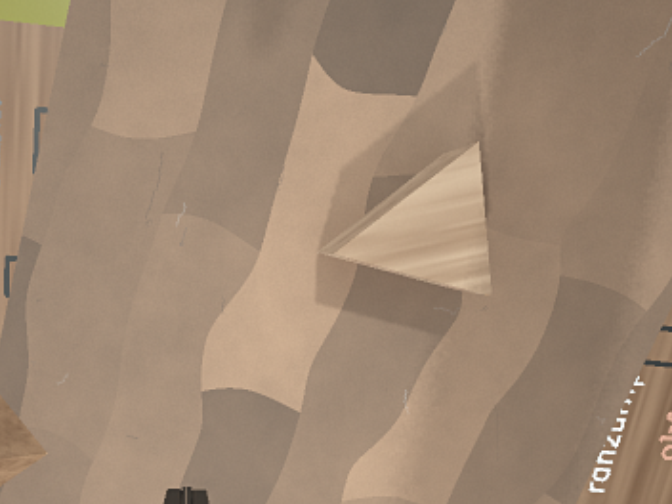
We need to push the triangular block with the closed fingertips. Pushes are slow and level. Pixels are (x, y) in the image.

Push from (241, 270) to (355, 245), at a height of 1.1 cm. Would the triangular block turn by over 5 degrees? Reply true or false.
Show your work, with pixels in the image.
In the image, it goes mostly right.
The center of mass is at (419, 232). Projected to the push's height, it's at (415, 233).
The push's line passes through the center of mass.
Pushing right, through the center of mass, slides it with almost no turn.
Answer: false
